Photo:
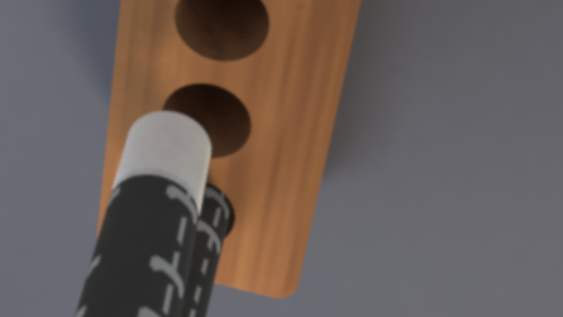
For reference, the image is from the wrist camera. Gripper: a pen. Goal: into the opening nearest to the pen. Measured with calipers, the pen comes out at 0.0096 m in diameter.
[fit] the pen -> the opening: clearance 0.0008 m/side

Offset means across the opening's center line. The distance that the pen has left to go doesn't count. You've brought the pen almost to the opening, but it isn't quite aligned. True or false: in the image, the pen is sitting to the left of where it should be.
True
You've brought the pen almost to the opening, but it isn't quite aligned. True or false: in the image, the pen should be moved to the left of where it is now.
False
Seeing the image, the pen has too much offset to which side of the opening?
The left
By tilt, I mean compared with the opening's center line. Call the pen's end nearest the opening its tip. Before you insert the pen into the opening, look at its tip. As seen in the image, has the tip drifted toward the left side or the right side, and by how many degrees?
The left side, 3 degrees
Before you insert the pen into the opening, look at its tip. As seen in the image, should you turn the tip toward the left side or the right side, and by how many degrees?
The right side, 3 degrees
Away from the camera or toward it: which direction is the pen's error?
Toward the camera.
